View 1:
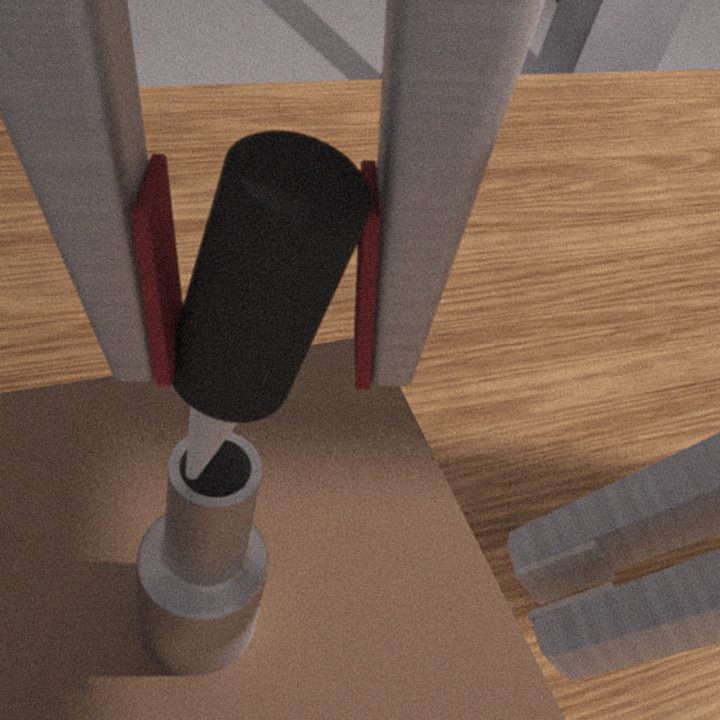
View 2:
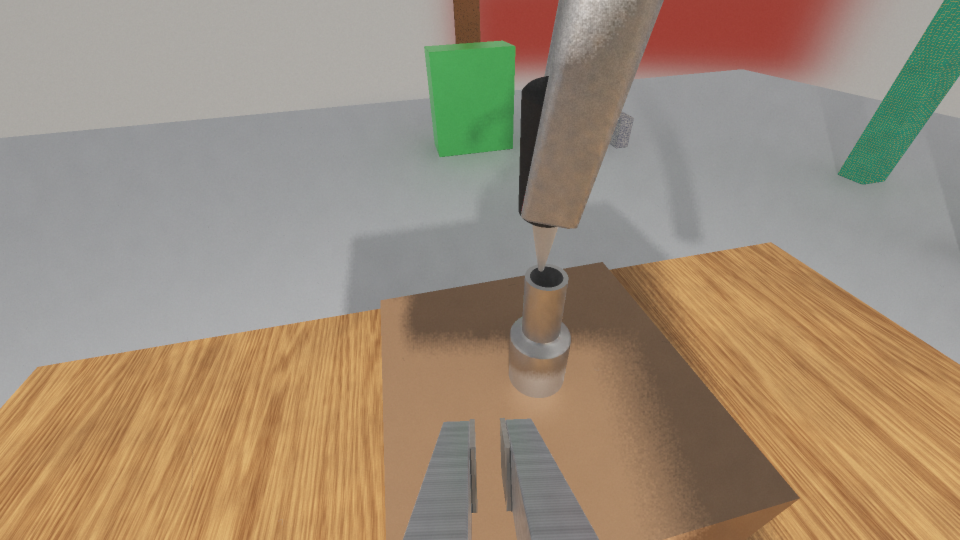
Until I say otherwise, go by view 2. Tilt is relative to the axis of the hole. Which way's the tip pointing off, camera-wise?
Away from the camera.
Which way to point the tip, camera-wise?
Toward the camera.
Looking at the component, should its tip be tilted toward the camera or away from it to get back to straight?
toward
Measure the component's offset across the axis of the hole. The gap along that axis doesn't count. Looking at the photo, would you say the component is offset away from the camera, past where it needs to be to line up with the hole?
Yes
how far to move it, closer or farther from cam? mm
closer, 3.6 mm
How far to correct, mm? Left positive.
-2.3 mm
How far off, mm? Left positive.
2.3 mm
